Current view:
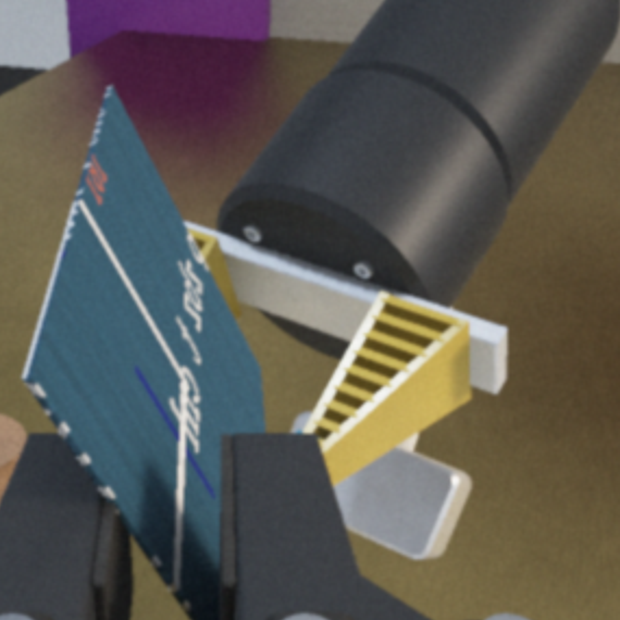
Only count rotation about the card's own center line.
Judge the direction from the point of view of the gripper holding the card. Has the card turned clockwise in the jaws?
No

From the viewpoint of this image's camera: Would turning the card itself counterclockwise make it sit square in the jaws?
No

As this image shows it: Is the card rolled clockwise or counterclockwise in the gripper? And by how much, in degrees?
Counterclockwise, 26°

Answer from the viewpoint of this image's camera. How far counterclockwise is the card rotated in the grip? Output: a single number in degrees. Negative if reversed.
26
